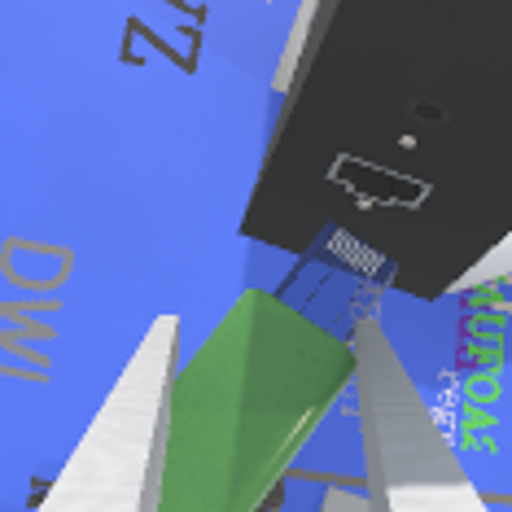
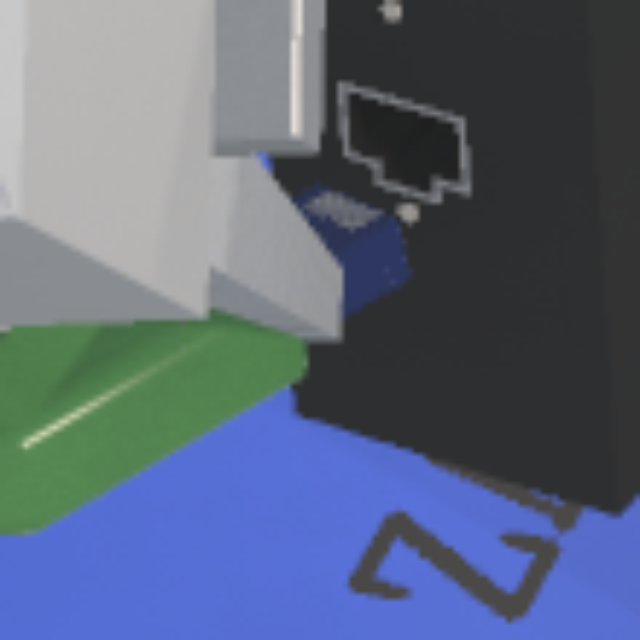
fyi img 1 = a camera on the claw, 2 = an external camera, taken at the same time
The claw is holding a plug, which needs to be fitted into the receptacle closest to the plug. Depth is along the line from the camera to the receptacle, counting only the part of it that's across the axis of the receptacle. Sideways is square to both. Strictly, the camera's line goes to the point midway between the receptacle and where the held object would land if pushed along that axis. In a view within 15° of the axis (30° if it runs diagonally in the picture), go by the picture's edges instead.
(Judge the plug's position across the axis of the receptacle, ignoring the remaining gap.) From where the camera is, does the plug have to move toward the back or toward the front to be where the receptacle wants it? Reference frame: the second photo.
front
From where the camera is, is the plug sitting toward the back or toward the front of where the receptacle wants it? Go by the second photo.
back
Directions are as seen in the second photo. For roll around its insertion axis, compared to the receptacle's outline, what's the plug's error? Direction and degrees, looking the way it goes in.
Counterclockwise 9°
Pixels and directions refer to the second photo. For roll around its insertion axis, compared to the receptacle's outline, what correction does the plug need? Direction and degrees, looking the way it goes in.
Clockwise 9°
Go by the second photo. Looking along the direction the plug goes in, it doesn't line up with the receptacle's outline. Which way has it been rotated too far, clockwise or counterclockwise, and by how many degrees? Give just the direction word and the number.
counterclockwise 9
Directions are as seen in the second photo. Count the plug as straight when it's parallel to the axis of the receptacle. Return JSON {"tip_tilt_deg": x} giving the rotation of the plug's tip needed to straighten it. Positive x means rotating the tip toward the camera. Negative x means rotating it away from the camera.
{"tip_tilt_deg": -11}
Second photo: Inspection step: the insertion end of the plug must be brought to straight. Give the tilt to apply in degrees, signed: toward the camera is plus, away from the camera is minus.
-11°
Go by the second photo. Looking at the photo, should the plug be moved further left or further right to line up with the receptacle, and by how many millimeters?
Further left, 3 mm
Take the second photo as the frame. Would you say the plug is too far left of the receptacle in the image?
No
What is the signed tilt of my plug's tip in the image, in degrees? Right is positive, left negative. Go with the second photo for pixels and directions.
15°
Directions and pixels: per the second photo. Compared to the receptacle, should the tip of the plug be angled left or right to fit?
Left.
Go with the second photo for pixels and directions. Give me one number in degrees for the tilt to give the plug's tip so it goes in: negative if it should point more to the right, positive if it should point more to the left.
+15°
